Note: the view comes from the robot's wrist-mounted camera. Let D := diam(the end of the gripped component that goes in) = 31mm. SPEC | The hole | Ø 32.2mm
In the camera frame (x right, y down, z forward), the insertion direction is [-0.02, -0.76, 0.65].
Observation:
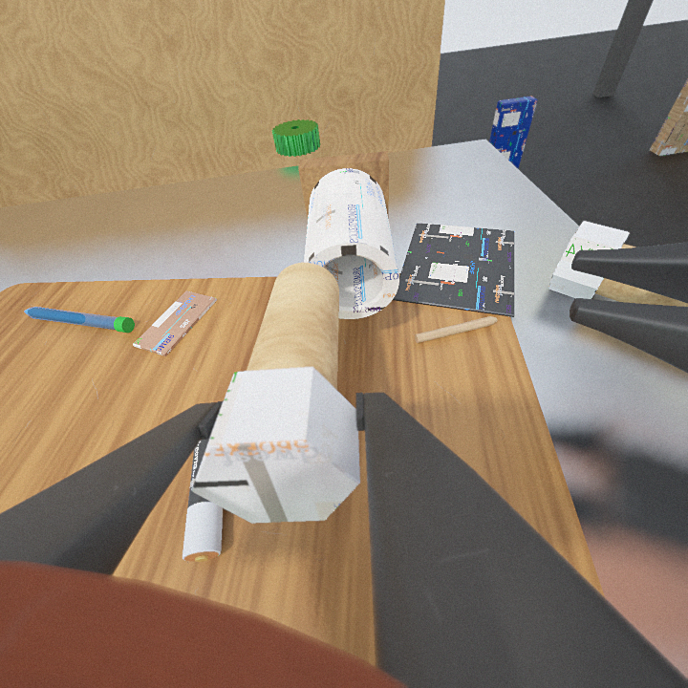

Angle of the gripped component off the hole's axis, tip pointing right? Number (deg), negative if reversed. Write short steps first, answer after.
Tip at (306, 292)
50 mm back along its center line: (295, 363)
If it were straight, that would be at (300, 379)
The difference has a component of 3.8 px left
At about 2.7 px/mm, that's 3.8 / 2.7 = 1.4 mm
Its tail end leans asin(1.4 / 50) = 2° that way, so its tip points right
So: +2
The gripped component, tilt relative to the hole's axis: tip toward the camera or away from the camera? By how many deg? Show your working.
If it were straight, the gripped component would be seen about 41° from end-on
It's seen about 31° from end-on
Its tail end leans 41 - 31 = 10° toward the camera, so its tip points away from the camera
So: 10° away
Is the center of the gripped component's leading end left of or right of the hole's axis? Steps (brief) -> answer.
Tip at (306, 292), hole at (350, 284)
Gap along the axis ≈ 6.4 mm
Pushed straight in, it lands at (307, 283)
Its miss has a component of 43.2 px left
Scale that way ≈ 2.06 px/mm
Offset = 43.2 / 2.06 = 21.0 mm
So: Left
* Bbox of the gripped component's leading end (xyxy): [274, 262, 339, 319]
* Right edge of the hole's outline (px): (383, 285)
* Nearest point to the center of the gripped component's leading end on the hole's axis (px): (351, 293)
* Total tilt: 10°
